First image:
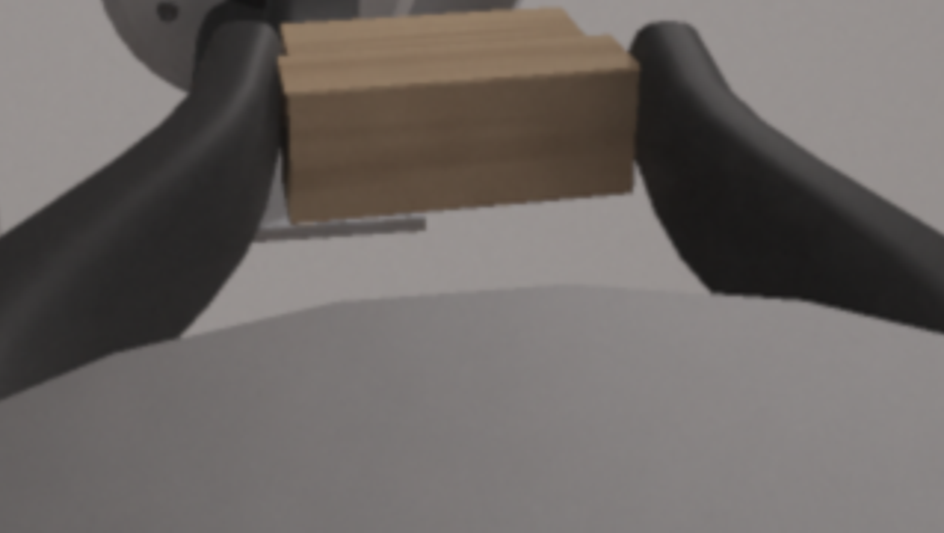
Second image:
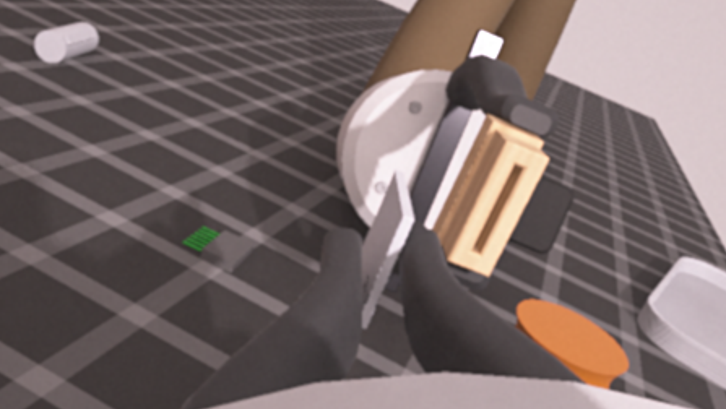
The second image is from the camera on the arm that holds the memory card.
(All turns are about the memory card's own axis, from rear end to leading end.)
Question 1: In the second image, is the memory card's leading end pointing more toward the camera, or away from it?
away

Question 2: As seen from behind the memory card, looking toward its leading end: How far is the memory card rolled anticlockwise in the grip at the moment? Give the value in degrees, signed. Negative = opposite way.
-21

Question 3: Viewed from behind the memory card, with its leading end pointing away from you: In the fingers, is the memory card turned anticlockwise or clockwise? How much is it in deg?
clockwise, 21°
